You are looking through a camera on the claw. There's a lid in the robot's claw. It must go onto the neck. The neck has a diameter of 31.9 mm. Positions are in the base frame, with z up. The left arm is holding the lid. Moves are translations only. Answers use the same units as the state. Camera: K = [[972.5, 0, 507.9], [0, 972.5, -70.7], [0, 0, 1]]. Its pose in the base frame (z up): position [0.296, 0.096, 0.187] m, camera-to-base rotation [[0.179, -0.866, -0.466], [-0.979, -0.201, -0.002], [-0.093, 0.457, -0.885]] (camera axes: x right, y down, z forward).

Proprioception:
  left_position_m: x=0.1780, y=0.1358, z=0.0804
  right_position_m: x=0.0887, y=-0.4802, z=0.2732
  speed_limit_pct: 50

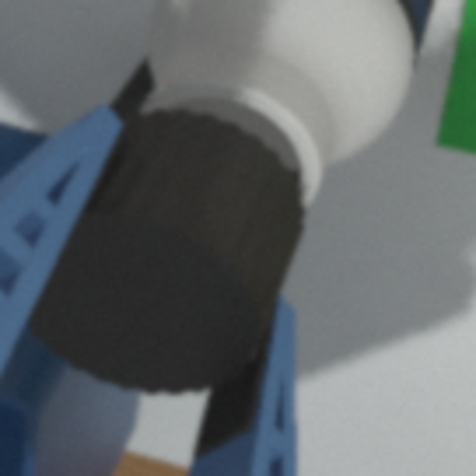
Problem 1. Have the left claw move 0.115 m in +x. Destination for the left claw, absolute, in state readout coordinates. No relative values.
x=0.2930, y=0.1358, z=0.0804

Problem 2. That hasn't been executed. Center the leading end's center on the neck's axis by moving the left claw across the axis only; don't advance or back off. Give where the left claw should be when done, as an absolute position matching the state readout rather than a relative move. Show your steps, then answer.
Now at x=0.1780, y=0.1358, z=0.0804
Move by x=0.0017, y=-0.0019, z=0.0000
x: 0.1780 + 0.0017 = 0.1797
y: 0.1358 - 0.0019 = 0.1339
z: 0.0804 + 0.0000 = 0.0804
Final answer: x=0.1797, y=0.1339, z=0.0804
